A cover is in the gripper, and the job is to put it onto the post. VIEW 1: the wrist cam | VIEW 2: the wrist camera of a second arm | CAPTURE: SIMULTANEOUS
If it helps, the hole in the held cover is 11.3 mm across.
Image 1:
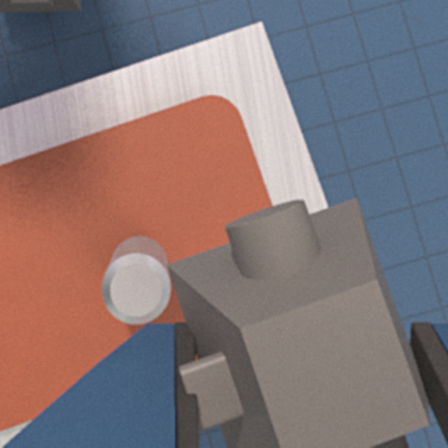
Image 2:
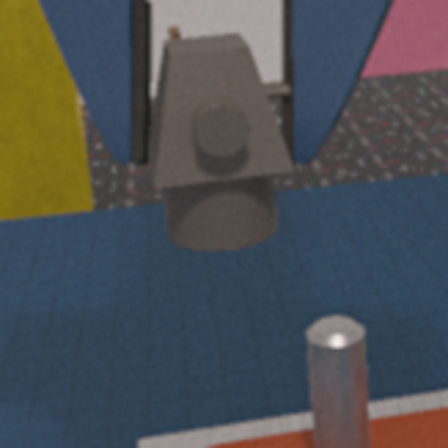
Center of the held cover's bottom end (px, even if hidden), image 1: x=279, y=310
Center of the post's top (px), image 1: x=136, y=289
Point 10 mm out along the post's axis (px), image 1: x=134, y=300
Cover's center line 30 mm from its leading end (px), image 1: x=325, y=365
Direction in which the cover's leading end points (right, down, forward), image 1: [-0.02, 0.14, 0.99]
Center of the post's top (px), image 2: x=334, y=326
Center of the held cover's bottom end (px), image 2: x=222, y=230
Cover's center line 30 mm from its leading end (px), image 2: x=208, y=68
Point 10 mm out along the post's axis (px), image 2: x=331, y=275
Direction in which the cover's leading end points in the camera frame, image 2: [0.07, 0.97, 0.25]
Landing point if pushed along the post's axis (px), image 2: x=231, y=326
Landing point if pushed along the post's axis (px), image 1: x=262, y=288
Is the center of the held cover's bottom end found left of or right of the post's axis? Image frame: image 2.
Left
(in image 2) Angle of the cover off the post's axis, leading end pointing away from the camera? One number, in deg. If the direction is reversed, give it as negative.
0.0
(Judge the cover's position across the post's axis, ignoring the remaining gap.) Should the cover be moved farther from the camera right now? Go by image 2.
No
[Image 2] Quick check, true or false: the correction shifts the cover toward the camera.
True
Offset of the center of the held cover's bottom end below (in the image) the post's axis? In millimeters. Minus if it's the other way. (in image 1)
-0.1
